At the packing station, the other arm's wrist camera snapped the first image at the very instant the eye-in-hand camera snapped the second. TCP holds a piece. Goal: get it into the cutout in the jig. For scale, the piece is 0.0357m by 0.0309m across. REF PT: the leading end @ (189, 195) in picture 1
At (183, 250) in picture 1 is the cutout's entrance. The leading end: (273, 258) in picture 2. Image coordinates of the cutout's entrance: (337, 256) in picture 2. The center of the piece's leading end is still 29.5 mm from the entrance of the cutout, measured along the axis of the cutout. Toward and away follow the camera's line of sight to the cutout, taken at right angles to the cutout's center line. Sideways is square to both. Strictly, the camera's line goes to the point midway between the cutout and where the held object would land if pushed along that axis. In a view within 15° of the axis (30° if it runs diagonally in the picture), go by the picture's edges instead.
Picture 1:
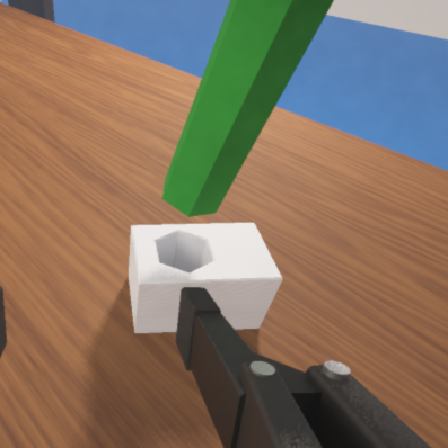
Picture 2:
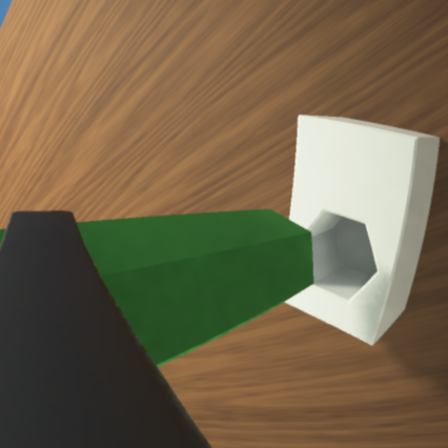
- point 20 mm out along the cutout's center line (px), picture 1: (189, 223)
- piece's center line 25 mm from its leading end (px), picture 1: (206, 159)
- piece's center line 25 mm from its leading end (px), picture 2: (243, 267)
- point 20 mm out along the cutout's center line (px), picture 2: (315, 268)
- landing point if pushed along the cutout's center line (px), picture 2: (310, 242)
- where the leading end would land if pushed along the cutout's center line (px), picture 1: (182, 235)
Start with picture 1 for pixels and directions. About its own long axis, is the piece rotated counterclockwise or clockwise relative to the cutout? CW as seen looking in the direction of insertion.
clockwise
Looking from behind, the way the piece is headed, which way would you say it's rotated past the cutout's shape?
Clockwise.
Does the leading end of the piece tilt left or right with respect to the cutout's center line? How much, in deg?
11° left
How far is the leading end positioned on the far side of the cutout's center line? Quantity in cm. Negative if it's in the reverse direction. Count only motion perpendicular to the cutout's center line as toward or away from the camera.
1.31
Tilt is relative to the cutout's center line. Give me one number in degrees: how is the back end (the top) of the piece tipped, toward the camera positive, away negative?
+5°
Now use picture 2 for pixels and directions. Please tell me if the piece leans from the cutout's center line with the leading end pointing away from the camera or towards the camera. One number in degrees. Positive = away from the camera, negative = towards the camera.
12
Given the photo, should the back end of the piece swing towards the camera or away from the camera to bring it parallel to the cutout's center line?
away
